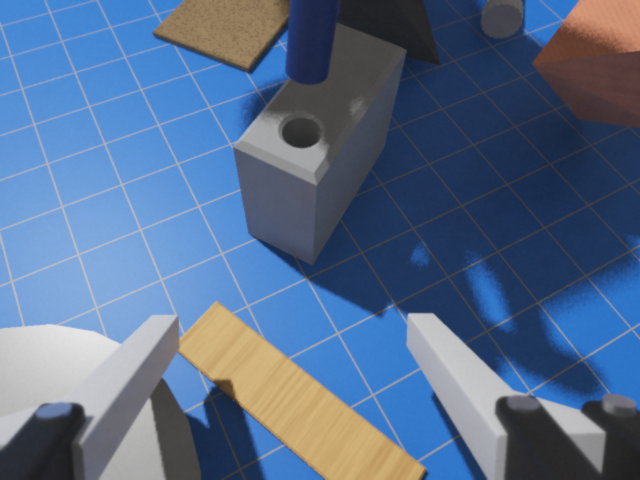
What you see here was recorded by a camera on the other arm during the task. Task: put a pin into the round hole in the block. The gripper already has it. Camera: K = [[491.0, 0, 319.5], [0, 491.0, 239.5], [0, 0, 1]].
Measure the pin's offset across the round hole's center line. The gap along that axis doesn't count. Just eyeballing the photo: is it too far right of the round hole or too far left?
It's too far right.
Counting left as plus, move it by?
1 mm
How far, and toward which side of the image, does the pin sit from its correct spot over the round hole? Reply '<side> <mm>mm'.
right 1mm
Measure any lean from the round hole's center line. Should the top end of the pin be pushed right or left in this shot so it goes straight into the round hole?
Left.
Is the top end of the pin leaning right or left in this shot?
Right.
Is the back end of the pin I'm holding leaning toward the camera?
No.
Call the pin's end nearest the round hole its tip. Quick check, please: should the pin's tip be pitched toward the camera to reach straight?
No
